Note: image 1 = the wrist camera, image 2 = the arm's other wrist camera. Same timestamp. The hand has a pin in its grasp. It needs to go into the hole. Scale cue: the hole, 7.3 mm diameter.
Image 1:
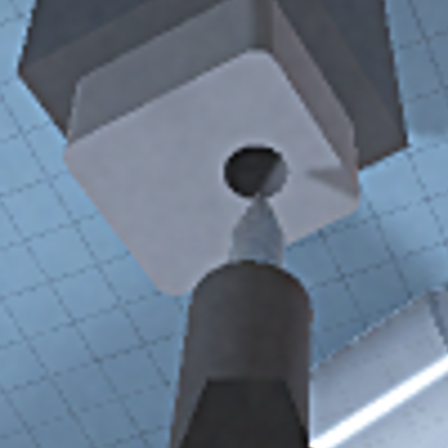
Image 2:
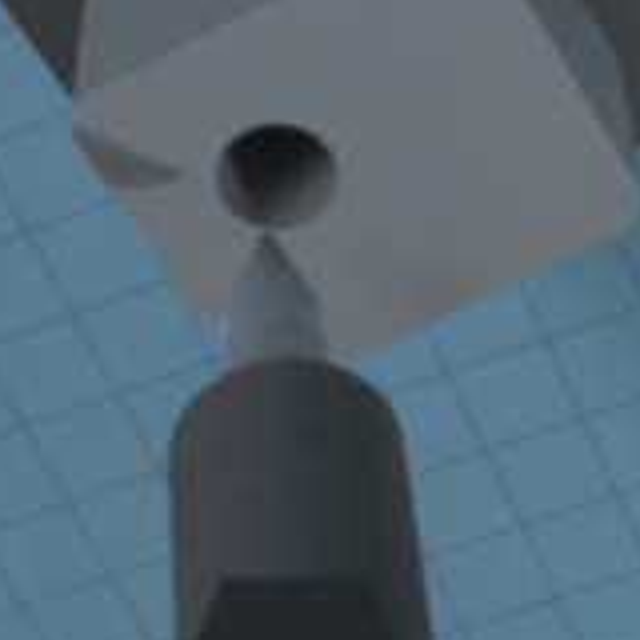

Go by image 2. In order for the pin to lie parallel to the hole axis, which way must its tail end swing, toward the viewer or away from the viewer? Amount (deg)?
1 degree away
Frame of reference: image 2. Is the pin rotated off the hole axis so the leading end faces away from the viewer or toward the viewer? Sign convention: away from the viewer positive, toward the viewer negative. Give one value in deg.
1
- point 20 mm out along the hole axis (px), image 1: (256, 275)
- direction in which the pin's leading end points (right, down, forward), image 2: [-0.06, -0.54, 0.84]
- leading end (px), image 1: (261, 195)
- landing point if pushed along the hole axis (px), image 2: (266, 185)
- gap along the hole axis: 5.7 mm
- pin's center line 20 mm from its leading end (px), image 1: (251, 304)
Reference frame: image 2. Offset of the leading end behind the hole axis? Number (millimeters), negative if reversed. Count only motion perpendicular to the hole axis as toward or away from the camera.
0.6
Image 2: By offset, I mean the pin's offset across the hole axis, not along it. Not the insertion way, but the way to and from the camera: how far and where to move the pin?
0.6 mm closer to the camera
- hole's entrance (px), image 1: (255, 172)
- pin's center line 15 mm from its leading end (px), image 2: (279, 388)
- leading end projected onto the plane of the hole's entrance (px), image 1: (261, 168)
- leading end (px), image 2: (265, 238)
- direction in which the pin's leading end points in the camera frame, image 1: [0.06, -0.56, 0.83]
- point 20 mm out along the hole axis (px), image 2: (274, 373)
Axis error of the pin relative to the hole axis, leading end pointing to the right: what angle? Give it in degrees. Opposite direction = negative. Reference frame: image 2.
-3
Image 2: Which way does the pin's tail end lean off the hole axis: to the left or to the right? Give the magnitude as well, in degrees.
3 degrees right
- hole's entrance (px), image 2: (276, 177)
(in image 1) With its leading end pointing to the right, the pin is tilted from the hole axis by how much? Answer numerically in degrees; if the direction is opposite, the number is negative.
3
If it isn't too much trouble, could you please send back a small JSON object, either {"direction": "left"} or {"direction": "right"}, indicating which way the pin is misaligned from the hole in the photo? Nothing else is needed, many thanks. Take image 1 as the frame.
{"direction": "right"}
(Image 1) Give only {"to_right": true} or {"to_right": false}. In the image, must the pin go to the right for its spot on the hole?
{"to_right": false}
